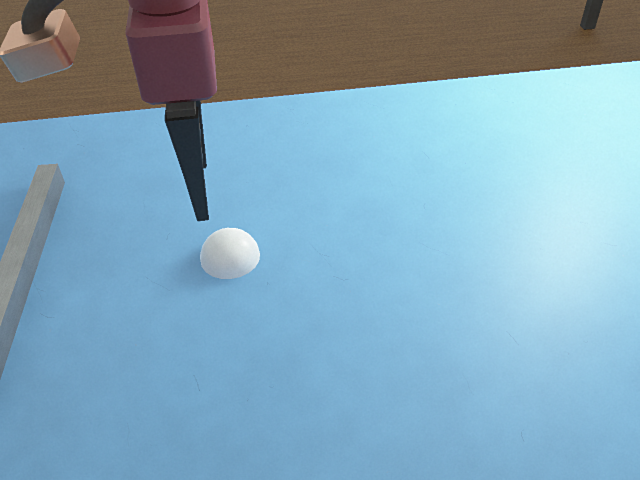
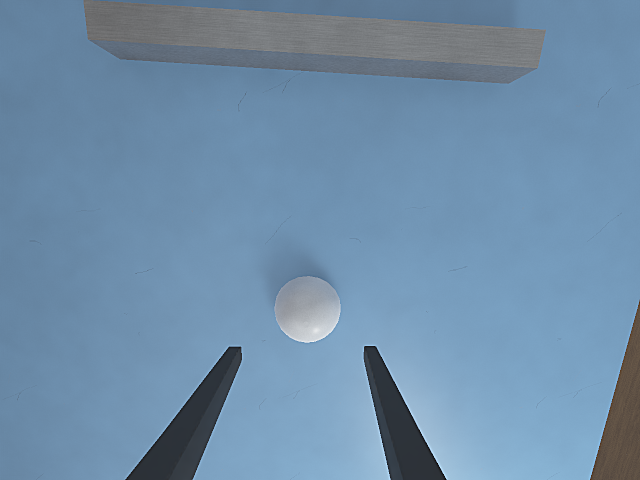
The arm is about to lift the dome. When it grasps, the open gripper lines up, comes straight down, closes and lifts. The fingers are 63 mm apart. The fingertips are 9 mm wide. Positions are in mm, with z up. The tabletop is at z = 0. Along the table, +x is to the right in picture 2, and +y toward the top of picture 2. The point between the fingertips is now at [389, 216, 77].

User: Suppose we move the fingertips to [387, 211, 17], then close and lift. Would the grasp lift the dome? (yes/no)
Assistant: no

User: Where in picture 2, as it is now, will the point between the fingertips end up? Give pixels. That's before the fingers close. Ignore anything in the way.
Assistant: [306, 306]

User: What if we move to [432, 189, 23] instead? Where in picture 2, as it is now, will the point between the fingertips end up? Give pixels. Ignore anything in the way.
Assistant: [365, 338]

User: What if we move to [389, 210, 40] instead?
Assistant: [306, 324]

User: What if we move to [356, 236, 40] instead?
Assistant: [254, 288]

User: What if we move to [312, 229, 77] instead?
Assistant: [151, 330]
